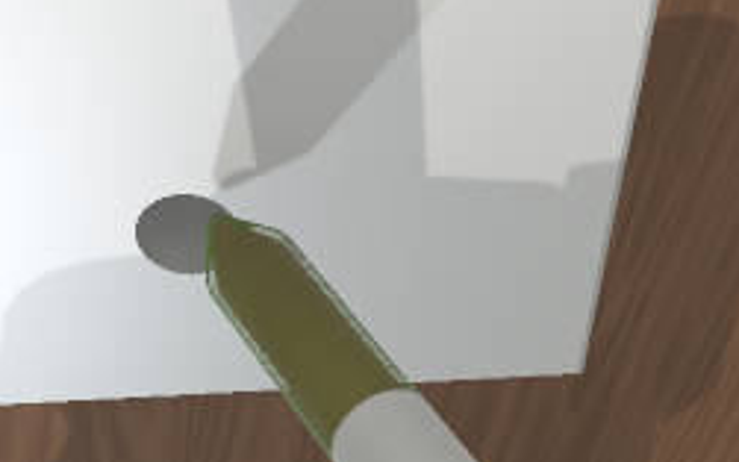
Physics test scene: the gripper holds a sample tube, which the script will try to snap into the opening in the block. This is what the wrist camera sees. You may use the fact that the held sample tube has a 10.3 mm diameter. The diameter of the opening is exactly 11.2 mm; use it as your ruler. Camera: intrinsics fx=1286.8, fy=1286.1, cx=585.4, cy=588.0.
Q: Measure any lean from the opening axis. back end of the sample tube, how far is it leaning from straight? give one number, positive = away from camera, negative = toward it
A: -6°
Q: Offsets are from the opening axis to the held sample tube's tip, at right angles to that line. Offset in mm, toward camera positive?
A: 5 mm
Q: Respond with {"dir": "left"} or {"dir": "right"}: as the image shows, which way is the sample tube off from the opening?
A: {"dir": "right"}
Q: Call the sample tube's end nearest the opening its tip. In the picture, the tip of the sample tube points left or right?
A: left
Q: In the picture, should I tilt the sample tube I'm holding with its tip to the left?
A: No
